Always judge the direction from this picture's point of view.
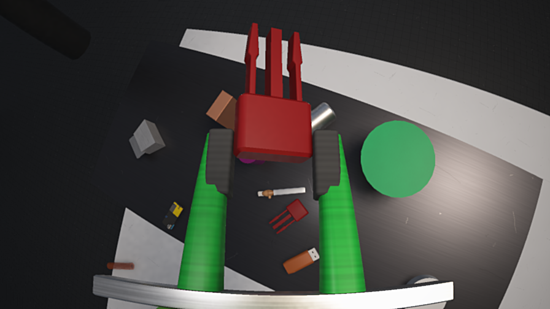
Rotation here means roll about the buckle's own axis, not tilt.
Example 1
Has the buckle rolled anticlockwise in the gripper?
no
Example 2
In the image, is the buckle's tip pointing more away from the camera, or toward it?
away
